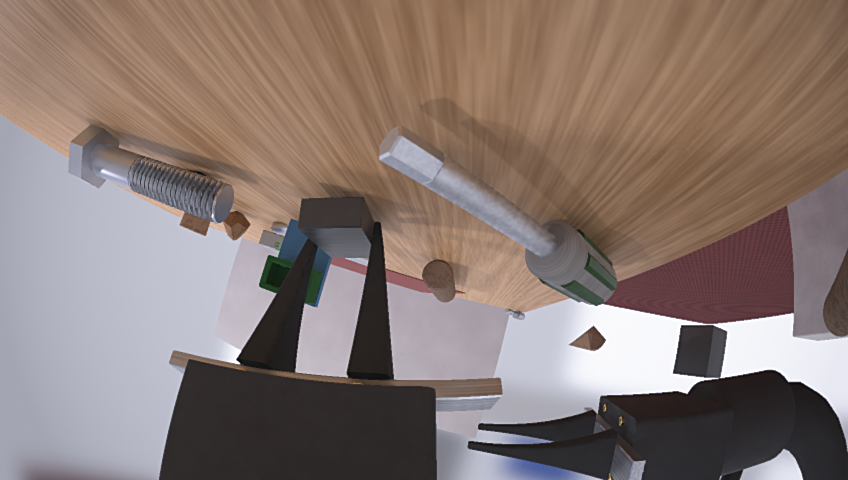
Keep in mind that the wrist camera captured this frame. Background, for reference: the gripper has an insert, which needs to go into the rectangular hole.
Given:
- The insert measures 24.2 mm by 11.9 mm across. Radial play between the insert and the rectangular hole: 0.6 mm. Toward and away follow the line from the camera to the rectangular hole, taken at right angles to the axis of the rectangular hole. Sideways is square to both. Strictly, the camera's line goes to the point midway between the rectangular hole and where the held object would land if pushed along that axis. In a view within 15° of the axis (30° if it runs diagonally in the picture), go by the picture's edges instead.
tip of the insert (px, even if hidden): (355, 246)
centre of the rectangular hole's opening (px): (285, 278)
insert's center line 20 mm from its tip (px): (346, 234)
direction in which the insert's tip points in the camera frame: [0.00, 0.29, 0.96]
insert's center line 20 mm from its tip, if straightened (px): (347, 236)
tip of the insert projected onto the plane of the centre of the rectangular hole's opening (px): (363, 254)
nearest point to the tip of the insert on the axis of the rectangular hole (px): (269, 273)
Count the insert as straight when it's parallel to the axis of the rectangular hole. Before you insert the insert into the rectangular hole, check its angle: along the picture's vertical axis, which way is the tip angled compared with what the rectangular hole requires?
Down
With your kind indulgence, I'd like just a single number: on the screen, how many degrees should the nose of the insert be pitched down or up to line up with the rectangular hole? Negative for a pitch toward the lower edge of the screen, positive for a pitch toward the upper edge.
+2°
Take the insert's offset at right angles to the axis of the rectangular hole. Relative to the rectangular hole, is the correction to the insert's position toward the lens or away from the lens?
Away from the lens
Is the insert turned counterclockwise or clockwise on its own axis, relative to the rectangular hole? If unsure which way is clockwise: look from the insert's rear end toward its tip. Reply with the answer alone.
counterclockwise
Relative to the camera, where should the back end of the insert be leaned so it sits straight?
Toward the camera
